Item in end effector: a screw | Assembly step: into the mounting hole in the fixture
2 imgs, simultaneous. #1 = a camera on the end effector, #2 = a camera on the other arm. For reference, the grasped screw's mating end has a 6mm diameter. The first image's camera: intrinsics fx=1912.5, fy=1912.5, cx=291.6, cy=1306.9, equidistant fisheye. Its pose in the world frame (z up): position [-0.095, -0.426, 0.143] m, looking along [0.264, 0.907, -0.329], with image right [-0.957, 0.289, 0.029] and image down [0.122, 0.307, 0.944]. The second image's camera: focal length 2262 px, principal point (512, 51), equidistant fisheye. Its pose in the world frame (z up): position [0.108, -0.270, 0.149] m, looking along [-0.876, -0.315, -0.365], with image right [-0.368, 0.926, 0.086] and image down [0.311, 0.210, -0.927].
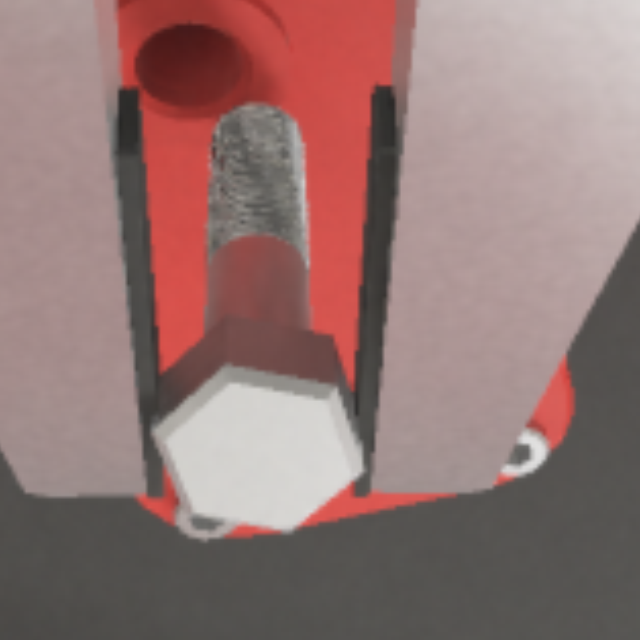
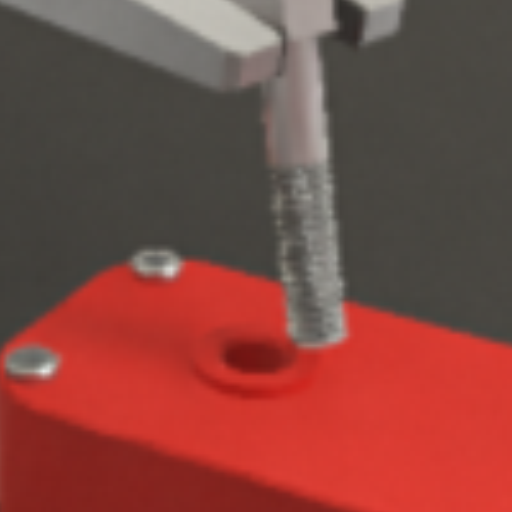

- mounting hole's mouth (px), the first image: (188, 71)
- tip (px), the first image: (256, 140)
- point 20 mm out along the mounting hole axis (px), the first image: (186, 259)
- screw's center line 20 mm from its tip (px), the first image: (257, 284)
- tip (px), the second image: (317, 337)
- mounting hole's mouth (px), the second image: (256, 354)
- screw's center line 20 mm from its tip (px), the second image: (297, 149)
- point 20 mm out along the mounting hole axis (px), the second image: (264, 175)
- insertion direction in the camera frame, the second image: [-0.09, 0.93, 0.37]
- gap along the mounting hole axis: 2.2 mm
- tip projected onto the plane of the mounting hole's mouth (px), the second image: (316, 356)
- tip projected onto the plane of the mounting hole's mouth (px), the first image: (256, 122)
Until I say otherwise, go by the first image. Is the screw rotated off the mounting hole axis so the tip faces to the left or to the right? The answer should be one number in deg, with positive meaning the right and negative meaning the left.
1
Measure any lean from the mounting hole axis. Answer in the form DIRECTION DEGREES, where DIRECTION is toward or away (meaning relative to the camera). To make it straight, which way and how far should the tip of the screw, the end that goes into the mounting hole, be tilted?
toward 11
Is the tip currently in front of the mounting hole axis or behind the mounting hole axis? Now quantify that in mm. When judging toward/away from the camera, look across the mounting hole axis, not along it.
4.3 mm behind
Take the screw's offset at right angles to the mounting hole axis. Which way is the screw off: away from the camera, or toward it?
away
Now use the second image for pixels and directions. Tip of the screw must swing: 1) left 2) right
1
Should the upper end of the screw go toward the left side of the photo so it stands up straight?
No
